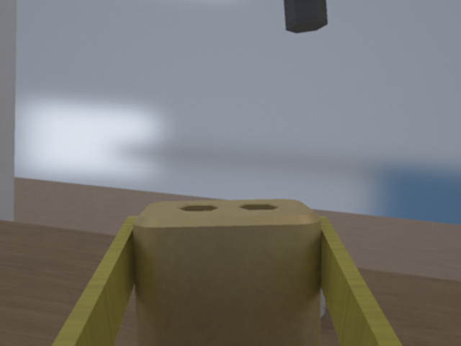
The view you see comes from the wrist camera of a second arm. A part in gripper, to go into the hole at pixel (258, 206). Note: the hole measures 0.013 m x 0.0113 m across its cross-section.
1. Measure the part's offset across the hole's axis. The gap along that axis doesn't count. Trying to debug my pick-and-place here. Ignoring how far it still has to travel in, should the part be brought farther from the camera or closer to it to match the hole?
Closer

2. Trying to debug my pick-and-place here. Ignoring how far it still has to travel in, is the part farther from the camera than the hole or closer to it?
Farther

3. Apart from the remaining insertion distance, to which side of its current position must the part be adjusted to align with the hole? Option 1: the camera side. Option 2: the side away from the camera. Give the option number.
1

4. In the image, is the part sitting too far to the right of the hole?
Yes

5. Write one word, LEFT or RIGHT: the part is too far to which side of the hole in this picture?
RIGHT

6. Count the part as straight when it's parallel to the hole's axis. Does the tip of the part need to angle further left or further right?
Further left
